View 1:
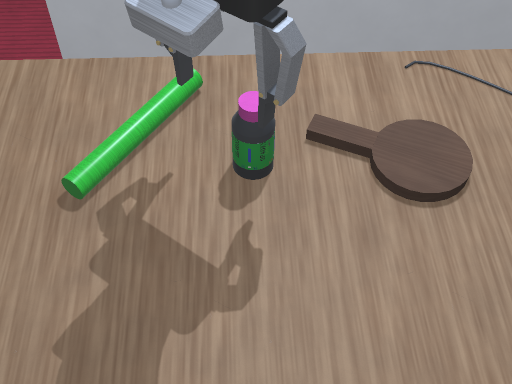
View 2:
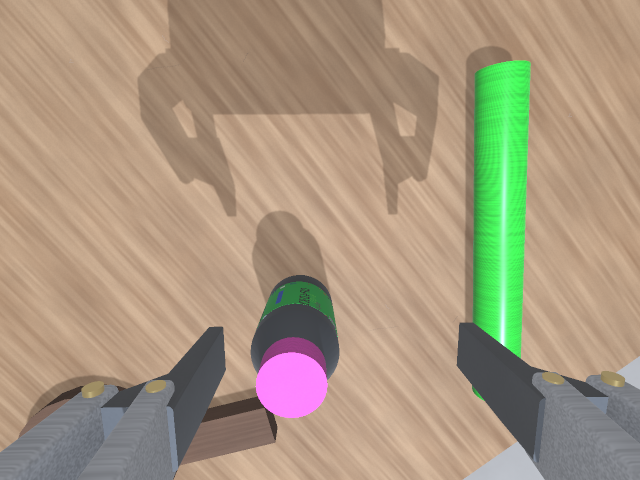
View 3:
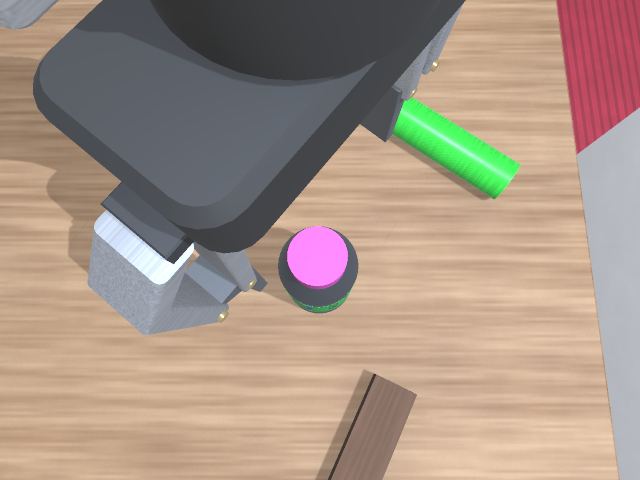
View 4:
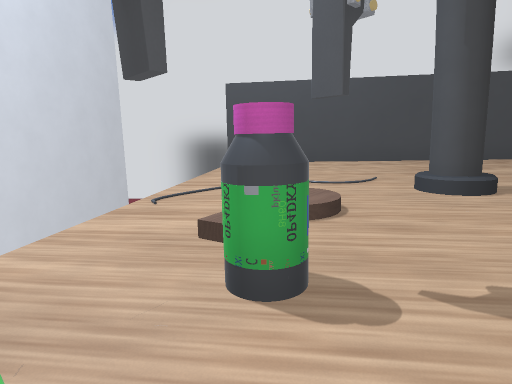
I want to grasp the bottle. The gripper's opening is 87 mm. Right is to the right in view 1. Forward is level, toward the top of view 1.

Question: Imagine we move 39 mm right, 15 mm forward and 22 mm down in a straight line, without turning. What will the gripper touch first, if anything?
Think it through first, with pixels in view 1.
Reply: Path of the gripper's tip: (224, 100) to (266, 107)
Height above the table: 90 mm to 69 mm
Nothing is in the way.
Answer: Nothing
